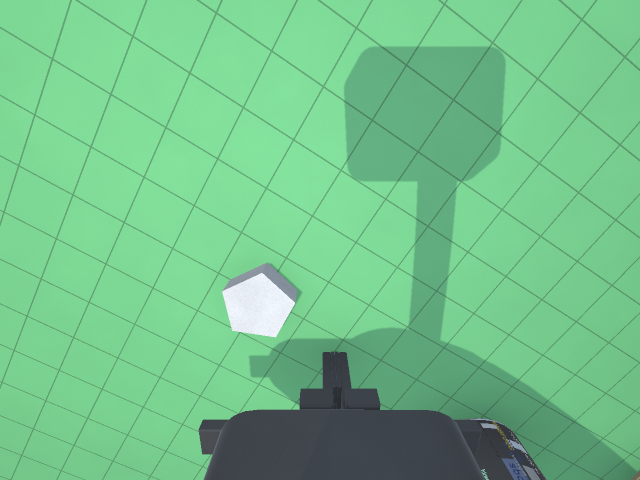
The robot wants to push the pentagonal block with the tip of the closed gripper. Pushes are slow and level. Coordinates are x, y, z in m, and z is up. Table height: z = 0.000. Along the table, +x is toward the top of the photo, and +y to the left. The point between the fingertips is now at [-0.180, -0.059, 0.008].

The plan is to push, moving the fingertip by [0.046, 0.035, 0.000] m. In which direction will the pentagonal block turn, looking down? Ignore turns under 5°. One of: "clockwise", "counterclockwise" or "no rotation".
counterclockwise
